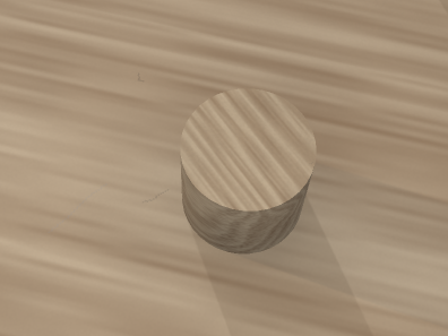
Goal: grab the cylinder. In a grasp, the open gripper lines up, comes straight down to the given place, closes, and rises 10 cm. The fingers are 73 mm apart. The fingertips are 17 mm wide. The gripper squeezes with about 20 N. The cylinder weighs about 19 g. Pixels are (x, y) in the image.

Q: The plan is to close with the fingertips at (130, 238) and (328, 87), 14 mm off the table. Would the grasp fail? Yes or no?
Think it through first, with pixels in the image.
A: Way in: clear.
The fingers overlap it by 19 mm from their tips.
Width at the pads: 34 mm
Once gripped, the pads press on it head-on.
Weight: about 19 g
Center of mass: (245, 173), 6 mm horizontally from the middle of where it's gripped
The pads can hold that.
Answer: No
